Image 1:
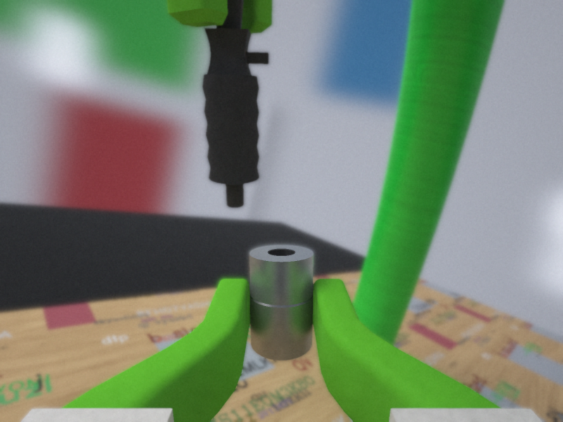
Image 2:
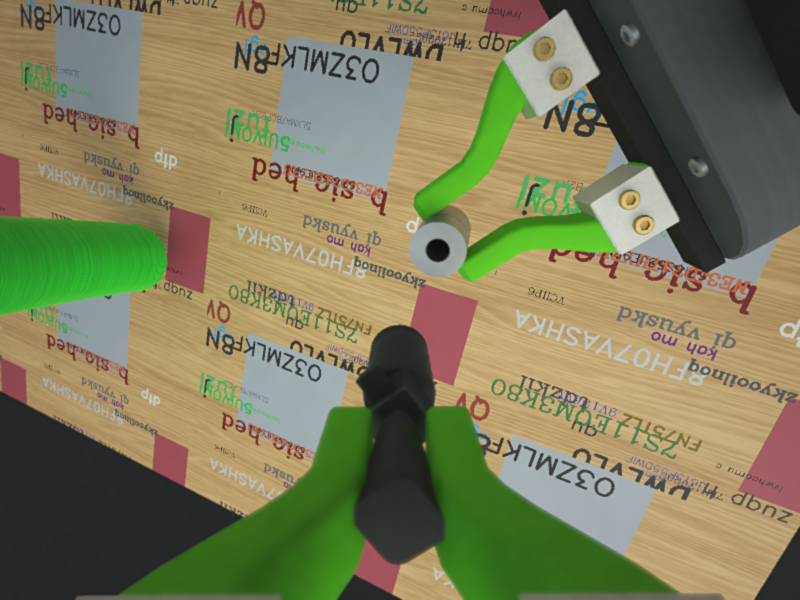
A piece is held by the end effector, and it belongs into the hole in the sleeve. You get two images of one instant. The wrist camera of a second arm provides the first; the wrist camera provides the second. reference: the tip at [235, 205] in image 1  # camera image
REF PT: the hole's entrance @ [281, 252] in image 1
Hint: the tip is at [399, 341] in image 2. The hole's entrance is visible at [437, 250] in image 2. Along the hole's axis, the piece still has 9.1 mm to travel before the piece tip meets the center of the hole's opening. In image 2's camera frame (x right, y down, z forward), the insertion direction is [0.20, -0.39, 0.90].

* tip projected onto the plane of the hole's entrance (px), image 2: [405, 326]
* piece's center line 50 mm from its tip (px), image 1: [228, 18]

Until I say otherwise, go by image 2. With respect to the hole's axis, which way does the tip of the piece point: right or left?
left
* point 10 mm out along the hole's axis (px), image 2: [433, 261]
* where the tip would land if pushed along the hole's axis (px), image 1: [235, 233]
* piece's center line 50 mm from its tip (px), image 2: [399, 434]
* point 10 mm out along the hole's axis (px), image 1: [281, 211]

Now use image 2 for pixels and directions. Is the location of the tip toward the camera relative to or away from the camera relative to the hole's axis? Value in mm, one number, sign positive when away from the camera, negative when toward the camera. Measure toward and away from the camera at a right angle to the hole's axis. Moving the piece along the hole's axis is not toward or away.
26
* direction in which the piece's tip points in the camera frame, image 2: [0.00, -0.23, 0.97]

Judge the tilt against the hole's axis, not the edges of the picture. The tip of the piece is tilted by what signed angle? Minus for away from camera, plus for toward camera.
-14°

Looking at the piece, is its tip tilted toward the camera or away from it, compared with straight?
away

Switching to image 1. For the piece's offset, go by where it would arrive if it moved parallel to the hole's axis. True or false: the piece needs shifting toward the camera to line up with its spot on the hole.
True

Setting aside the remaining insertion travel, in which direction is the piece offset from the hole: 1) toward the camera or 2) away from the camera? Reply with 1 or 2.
2
